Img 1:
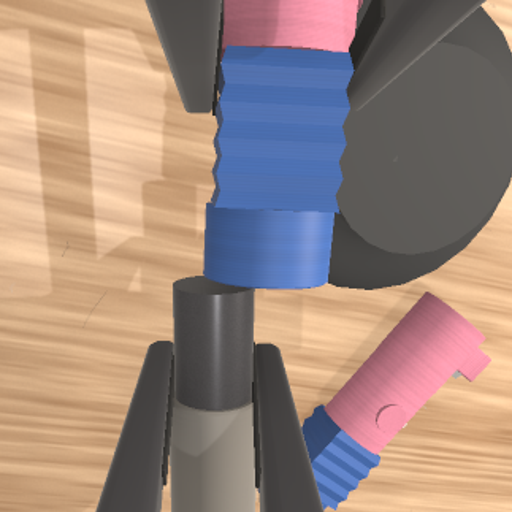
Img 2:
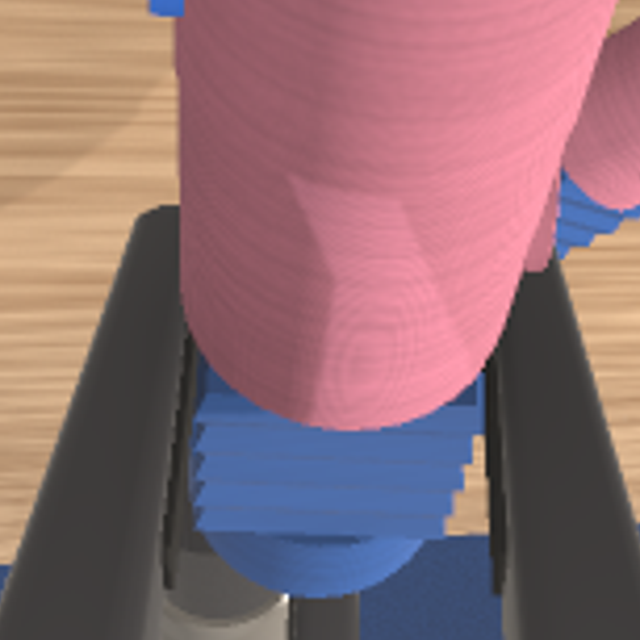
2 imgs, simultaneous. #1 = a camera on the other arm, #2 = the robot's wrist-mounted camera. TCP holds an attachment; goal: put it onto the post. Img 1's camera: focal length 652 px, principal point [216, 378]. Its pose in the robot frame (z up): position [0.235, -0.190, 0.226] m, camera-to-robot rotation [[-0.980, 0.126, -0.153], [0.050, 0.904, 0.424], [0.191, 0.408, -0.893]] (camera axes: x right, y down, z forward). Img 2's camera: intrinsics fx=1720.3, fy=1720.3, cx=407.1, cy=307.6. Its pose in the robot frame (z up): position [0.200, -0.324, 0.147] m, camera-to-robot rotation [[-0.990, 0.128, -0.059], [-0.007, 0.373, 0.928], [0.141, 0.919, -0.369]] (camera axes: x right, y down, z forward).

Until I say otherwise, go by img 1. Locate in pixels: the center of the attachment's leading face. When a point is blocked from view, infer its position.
[265, 277]

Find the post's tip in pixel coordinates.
[213, 284]

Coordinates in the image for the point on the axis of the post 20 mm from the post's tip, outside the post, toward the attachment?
[214, 187]

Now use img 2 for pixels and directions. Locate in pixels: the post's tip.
[211, 473]

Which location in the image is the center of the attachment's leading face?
[315, 478]

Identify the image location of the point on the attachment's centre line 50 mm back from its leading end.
[353, 233]

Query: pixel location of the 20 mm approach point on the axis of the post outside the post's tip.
[203, 402]

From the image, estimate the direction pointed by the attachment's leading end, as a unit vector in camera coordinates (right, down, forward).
[-0.11, 0.47, 0.87]

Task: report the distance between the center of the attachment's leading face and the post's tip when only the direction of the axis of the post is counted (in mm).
1.5 mm

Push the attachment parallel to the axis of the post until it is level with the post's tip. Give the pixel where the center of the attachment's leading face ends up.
[315, 482]

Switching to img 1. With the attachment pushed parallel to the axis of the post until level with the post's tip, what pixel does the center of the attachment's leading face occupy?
[264, 284]

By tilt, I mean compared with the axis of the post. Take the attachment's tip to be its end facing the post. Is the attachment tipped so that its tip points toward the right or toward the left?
Its tip points toward the left.

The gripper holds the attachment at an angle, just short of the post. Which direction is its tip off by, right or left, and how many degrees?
Left, 2 degrees

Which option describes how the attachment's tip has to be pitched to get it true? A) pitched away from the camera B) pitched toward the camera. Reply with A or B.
A

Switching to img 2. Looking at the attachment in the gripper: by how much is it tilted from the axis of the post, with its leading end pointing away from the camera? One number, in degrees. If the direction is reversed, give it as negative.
-3

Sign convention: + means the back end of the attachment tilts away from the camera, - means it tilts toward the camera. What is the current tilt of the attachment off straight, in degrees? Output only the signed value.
+3
